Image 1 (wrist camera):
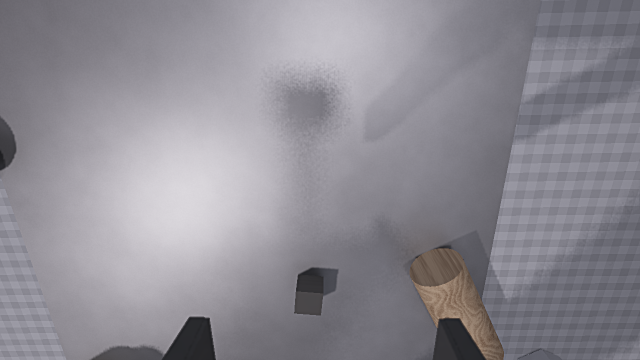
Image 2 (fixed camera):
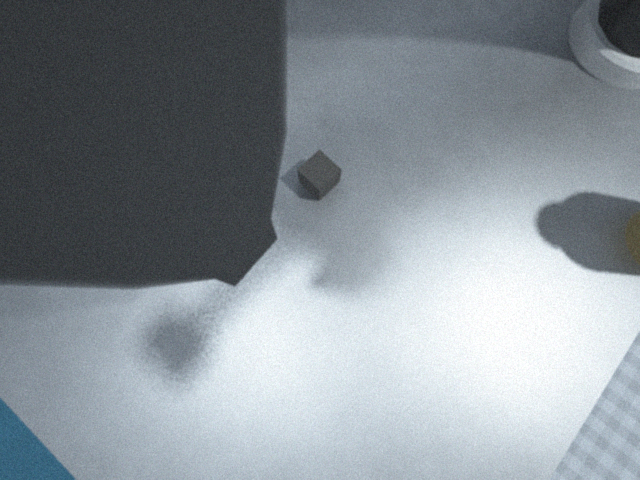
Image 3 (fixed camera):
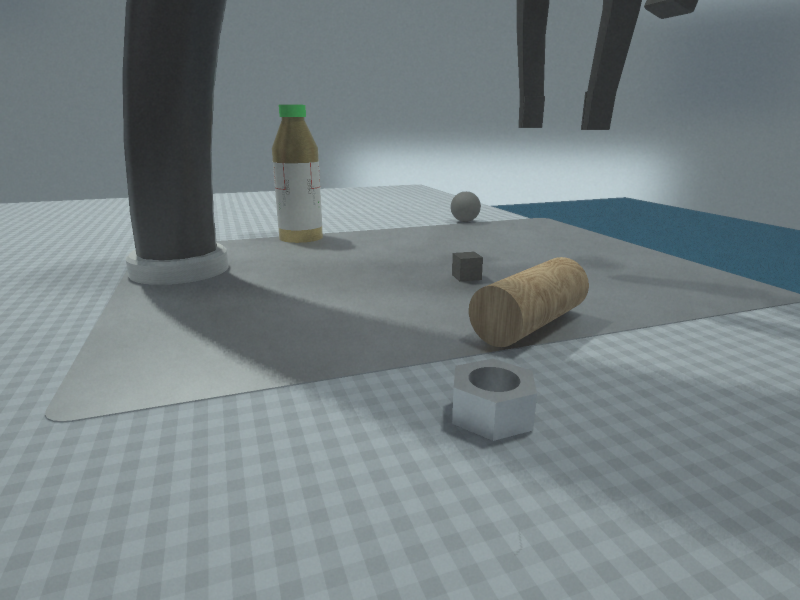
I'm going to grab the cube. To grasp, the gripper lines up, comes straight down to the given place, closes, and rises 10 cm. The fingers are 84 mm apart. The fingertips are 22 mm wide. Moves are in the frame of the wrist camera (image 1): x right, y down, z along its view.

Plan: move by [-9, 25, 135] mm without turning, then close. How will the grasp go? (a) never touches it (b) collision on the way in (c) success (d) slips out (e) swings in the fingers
c

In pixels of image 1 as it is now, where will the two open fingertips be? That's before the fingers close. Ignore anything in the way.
[259, 286] and [363, 286]

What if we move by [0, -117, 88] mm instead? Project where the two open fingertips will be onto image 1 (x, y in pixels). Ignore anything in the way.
[258, 95] and [386, 94]

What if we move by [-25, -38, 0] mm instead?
[148, 239] and [369, 239]

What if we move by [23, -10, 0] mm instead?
[274, 311] and [496, 312]

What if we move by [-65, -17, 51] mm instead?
[125, 260] and [280, 260]

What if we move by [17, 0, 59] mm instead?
[279, 286] and [427, 287]

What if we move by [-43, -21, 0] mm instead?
[101, 283] and [321, 283]

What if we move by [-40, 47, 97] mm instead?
[202, 336] and [324, 336]
